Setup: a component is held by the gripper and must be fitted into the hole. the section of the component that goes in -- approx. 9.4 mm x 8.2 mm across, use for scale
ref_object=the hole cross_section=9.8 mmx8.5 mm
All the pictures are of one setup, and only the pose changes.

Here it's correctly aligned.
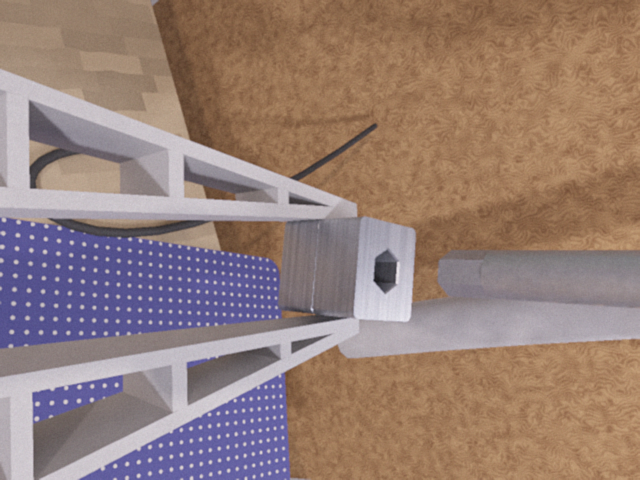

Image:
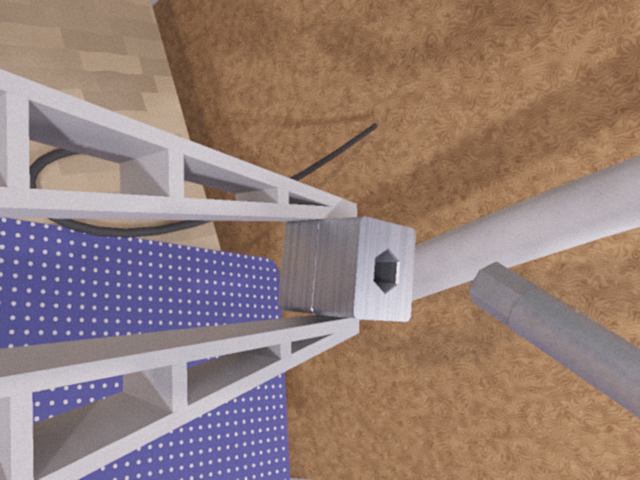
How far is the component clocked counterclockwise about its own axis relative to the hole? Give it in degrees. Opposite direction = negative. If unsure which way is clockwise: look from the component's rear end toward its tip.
0

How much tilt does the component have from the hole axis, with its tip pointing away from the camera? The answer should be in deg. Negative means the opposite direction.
1
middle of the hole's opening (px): (386,271)
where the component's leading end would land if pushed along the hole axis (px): (388,276)
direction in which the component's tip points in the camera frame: [-0.60, -0.46, 0.65]

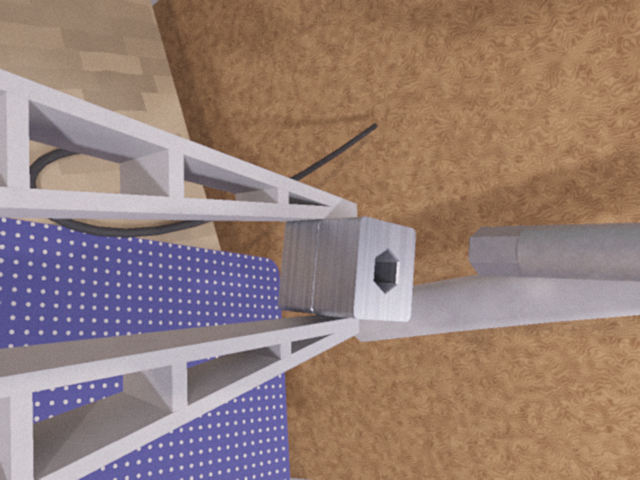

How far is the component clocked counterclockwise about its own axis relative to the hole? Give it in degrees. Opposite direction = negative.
2

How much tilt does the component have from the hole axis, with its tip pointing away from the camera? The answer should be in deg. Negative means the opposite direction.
-1
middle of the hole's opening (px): (386,271)
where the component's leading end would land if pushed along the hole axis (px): (380,251)
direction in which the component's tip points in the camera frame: [-0.73, 0.01, 0.69]

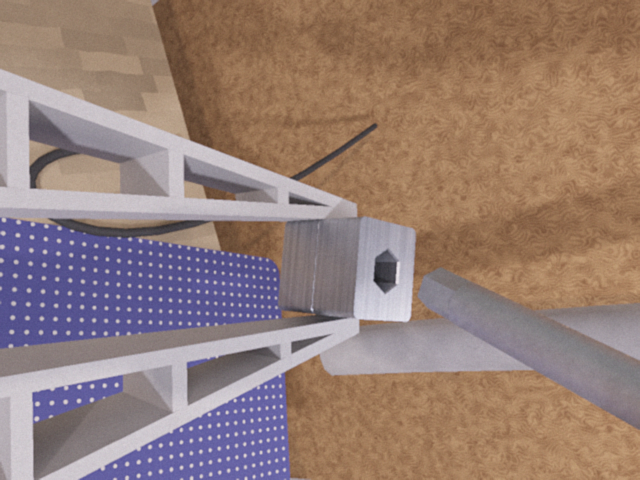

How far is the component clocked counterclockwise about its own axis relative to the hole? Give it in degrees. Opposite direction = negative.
2

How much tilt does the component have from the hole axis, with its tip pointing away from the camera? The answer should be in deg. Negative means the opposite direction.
12
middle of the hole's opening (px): (386,271)
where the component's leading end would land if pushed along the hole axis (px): (397,284)
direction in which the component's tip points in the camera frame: [-0.52, -0.29, 0.80]

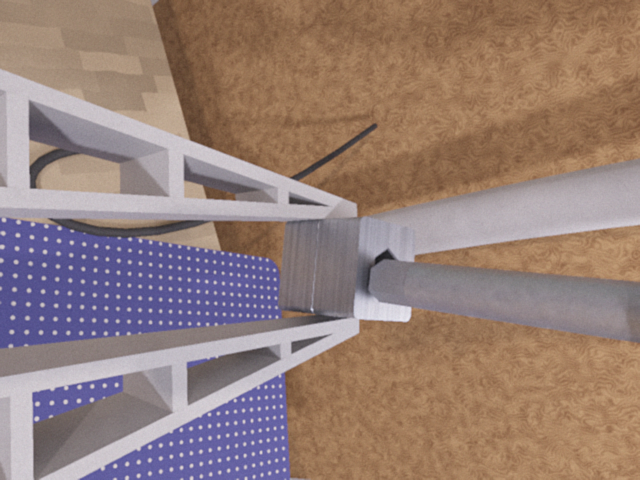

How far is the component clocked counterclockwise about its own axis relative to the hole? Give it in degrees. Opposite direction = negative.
0

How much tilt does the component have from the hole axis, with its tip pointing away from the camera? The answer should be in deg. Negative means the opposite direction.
0
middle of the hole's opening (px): (386,271)
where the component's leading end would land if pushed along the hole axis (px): (377,280)
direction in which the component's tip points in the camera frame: [-0.71, -0.05, 0.70]

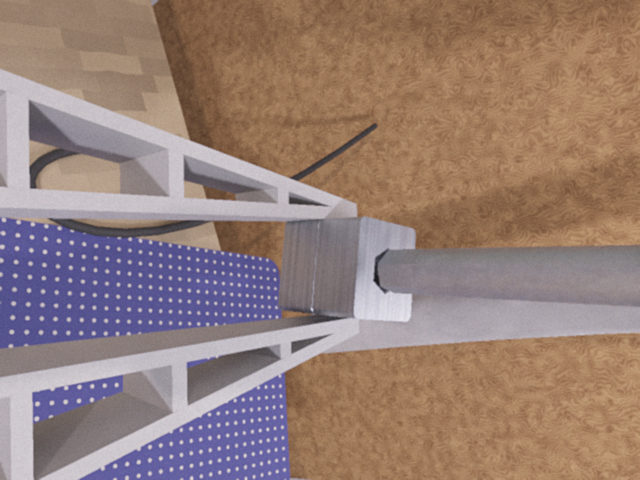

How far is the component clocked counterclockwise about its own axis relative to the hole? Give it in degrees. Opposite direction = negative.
16

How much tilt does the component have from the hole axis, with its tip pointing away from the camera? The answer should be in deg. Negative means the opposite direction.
2
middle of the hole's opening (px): (386,271)
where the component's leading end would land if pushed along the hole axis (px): (373,270)
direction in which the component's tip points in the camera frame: [-0.69, 0.03, 0.72]

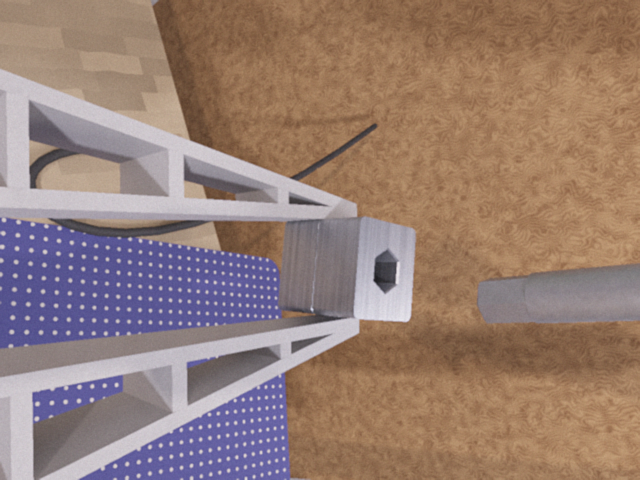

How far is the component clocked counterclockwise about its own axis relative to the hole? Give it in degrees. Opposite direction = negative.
-16

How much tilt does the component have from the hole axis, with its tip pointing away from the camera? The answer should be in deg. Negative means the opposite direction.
-1
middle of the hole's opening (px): (386,271)
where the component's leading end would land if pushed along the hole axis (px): (392,294)
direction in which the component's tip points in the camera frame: [-0.73, 0.13, 0.68]

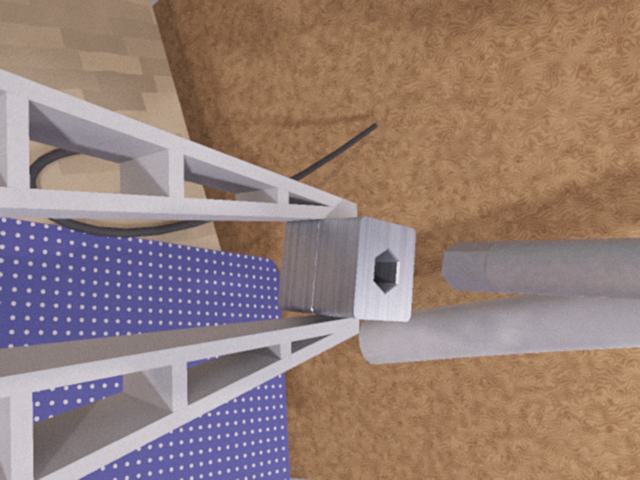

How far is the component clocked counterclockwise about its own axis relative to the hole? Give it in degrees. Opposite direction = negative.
0

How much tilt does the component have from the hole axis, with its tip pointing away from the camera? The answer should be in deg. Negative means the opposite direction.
3
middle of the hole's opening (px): (386,271)
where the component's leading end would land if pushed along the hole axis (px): (374,264)
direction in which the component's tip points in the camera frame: [-0.68, 0.02, 0.73]
